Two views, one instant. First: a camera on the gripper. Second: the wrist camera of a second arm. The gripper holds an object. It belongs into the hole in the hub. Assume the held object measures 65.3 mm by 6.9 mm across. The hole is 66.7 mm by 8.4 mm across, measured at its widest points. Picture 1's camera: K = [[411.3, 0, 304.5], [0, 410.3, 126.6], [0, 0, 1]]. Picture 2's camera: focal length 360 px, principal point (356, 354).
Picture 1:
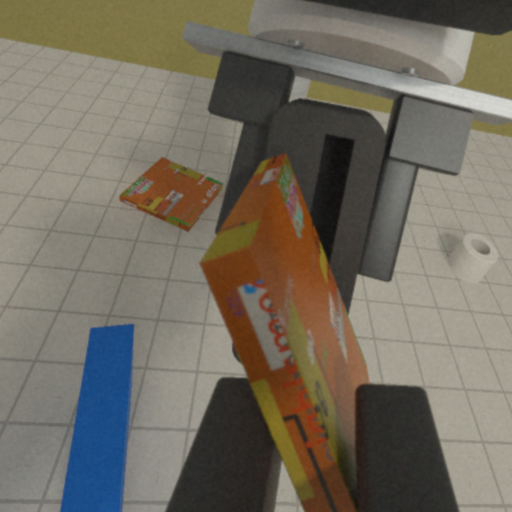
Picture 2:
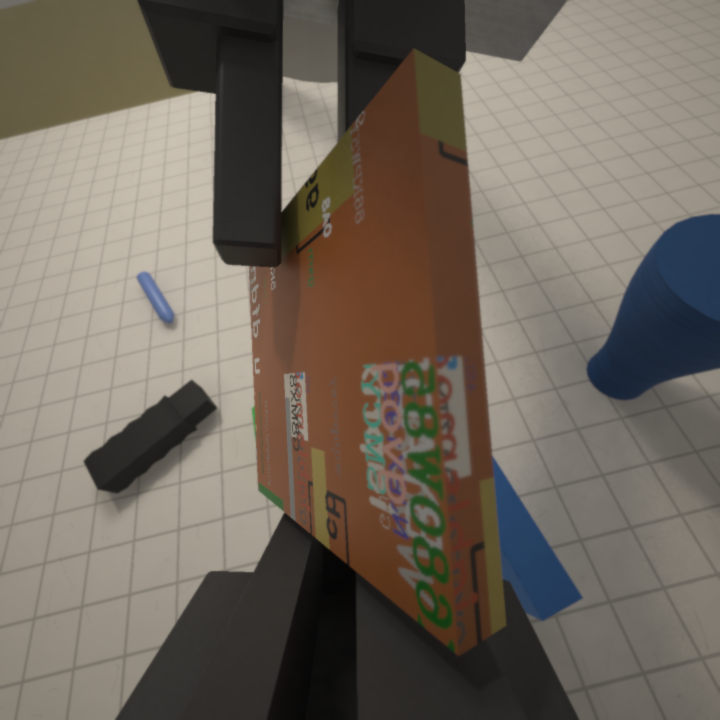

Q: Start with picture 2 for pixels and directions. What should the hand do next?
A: Swing the object's rear end 3.1° right, pivoting on its leading end. Turn it 30.8° clockwise, as seen from its rear end. Move the object 2.8 mm to the near side. Then guide it straight in.
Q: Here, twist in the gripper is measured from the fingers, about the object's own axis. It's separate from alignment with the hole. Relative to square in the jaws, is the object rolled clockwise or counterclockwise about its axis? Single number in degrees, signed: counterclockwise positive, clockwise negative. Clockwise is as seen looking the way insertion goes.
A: 19.6
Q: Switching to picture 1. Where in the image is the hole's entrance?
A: (317, 249)
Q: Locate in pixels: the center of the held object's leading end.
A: (315, 264)
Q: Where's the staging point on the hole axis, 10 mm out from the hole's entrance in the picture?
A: (315, 264)
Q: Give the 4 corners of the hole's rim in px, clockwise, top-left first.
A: (325, 133), (355, 139), (310, 356), (283, 350)
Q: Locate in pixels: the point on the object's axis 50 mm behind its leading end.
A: (315, 411)
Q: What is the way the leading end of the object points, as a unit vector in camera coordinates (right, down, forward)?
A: [0.03, -0.13, 0.99]
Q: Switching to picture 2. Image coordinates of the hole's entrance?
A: (330, 565)
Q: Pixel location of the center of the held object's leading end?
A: (331, 531)
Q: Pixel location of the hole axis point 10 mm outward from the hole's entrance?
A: (330, 503)
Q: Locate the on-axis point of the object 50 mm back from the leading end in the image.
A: (316, 251)
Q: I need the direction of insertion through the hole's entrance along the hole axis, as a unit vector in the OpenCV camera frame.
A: [0.01, 1.00, -0.06]
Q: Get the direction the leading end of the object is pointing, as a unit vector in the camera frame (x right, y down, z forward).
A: [0.06, 1.00, -0.06]
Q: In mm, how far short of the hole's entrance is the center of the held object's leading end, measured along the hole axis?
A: 4.3 mm
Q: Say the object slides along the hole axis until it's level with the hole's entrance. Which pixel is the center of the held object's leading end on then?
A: (331, 556)
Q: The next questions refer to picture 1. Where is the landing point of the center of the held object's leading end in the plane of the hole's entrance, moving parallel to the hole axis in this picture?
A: (316, 258)
